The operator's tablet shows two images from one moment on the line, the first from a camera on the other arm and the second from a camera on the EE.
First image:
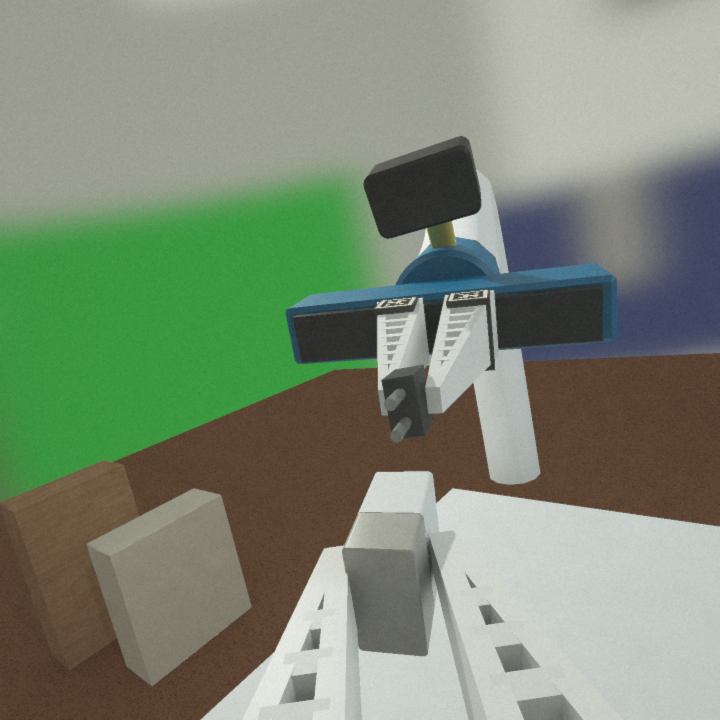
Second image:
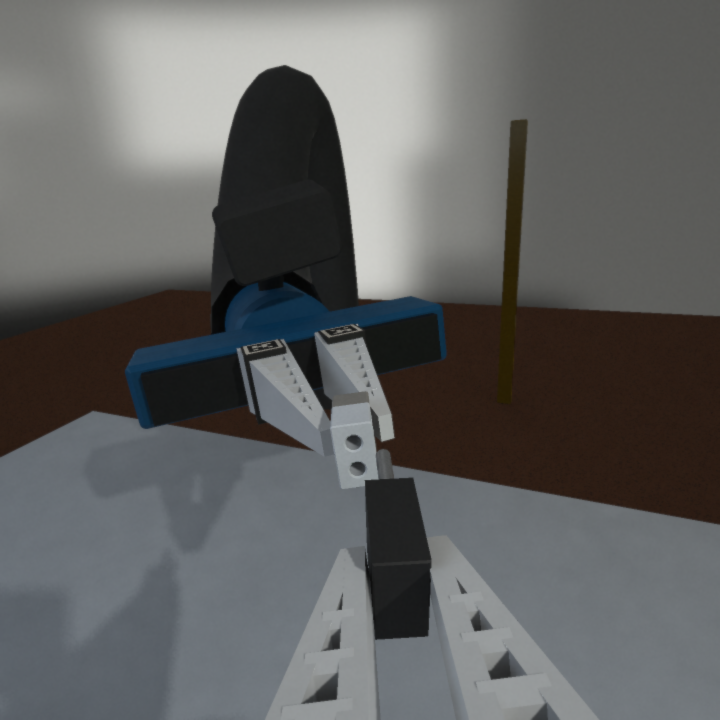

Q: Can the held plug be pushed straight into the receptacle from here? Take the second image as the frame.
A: No. Swing the held plug's tail end 8.7 deg closer to the camera, pivoting on its tip. Twist it 5.8 deg counterclockwise, as seen from its tail end. Move the held plug 0.0063 m left and 0.0097 m farther from the camera. Then slide it straight in.
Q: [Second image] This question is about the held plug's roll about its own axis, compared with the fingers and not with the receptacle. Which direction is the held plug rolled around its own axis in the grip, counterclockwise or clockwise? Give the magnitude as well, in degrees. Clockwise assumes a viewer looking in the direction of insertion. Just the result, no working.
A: clockwise, 5.8 deg
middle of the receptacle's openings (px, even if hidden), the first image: (409,514)
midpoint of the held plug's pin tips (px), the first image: (393,420)
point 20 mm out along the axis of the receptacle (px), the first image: (422,466)
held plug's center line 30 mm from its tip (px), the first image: (412,395)
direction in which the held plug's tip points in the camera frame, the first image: [-0.26, 0.13, -0.96]
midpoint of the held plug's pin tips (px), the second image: (383,470)
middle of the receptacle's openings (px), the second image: (355,456)
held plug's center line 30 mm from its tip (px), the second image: (399,585)
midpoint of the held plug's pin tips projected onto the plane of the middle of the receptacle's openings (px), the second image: (376,422)
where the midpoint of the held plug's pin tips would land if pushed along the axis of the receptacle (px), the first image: (369,472)
